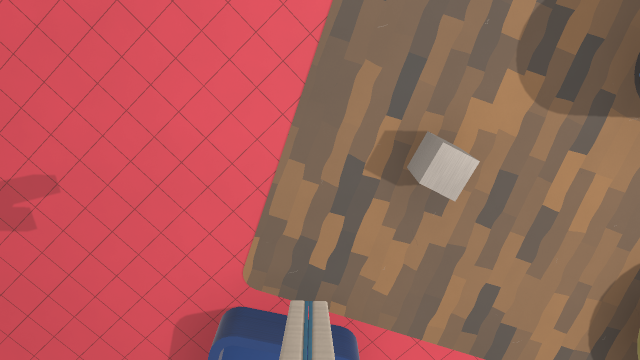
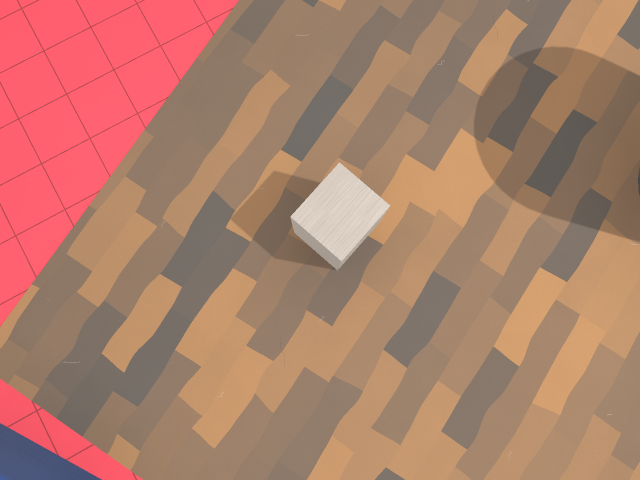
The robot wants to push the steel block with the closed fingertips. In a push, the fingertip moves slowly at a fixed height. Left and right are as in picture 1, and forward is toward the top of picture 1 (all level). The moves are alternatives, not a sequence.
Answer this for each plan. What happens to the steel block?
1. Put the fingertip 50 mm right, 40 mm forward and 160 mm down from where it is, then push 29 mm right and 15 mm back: It slides, and turns clockwise by about 45° (seen from above).
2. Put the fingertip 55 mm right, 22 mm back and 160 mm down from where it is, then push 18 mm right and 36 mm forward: It slides, and turns clockwise by about 30° (seen from above).
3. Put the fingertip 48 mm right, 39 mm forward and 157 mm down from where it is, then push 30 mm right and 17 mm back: It slides, and turns clockwise by about 30° (seen from above).
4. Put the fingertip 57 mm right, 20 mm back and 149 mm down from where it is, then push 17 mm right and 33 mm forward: It slides, and turns clockwise by about 30° (seen from above).
